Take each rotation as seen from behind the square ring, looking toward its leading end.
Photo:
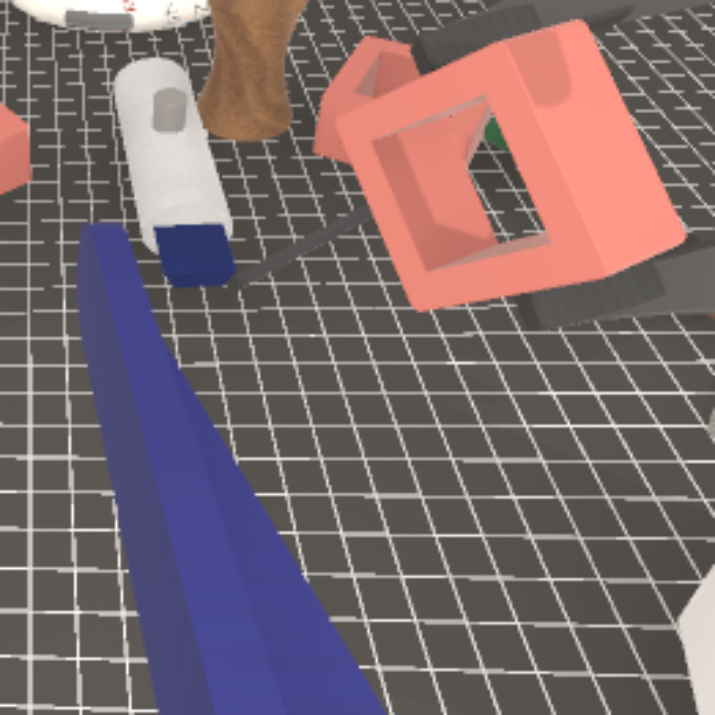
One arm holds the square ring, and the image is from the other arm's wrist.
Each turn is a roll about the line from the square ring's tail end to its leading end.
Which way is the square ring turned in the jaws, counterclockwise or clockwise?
counterclockwise
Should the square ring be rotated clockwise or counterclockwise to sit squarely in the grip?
clockwise
